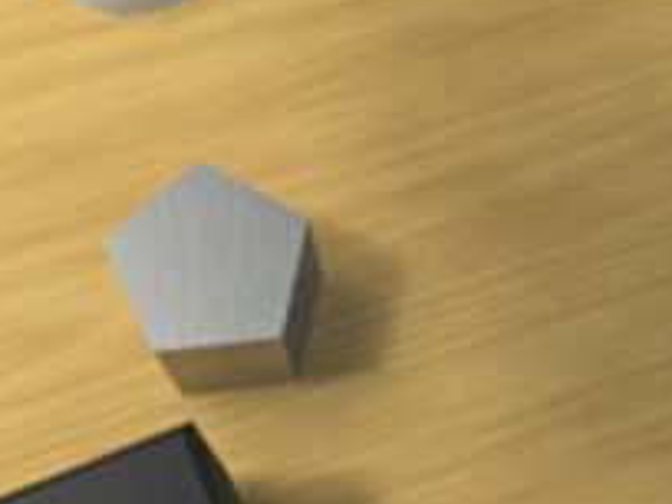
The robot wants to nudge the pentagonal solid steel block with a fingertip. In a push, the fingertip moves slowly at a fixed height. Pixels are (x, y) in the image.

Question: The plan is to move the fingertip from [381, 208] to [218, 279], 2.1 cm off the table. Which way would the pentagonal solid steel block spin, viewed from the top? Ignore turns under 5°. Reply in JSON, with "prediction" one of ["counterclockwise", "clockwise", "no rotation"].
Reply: {"prediction": "no rotation"}
